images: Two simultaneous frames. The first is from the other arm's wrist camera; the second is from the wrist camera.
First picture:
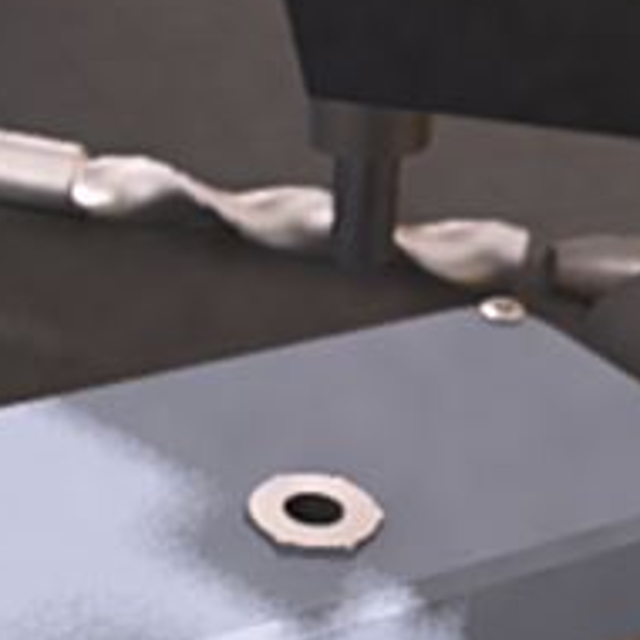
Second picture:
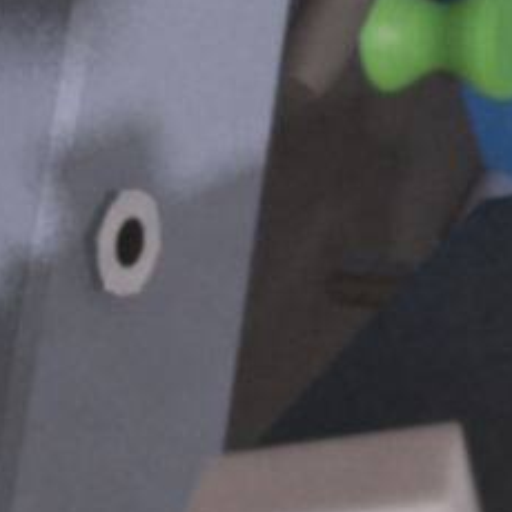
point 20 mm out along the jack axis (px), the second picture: (289, 259)
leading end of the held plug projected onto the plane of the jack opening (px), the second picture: (124, 257)
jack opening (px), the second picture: (129, 242)
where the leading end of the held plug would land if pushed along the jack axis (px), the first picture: (333, 508)

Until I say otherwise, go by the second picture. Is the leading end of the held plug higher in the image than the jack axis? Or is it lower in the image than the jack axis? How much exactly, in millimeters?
1.8 mm lower

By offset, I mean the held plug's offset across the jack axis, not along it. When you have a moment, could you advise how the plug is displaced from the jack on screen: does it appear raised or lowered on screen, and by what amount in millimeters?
Lowered, 1.8 mm
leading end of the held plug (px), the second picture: (332, 281)
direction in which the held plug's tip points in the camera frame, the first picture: [0.05, 0.89, 0.46]

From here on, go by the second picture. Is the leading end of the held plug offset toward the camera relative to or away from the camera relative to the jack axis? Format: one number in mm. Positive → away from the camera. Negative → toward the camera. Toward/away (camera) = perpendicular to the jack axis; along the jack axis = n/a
-0.6
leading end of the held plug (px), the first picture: (361, 261)
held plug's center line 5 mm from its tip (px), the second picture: (376, 284)
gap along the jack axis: 25.7 mm
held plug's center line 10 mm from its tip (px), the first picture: (367, 151)
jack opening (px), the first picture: (313, 509)
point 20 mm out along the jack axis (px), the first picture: (333, 321)
